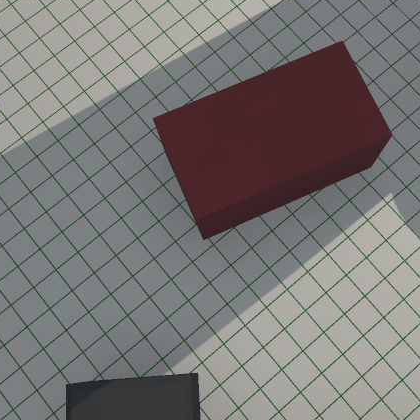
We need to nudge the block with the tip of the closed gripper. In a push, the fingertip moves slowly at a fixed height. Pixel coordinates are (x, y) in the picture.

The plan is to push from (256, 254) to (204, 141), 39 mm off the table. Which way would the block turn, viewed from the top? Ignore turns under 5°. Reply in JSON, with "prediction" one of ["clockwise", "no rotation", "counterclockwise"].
{"prediction": "clockwise"}
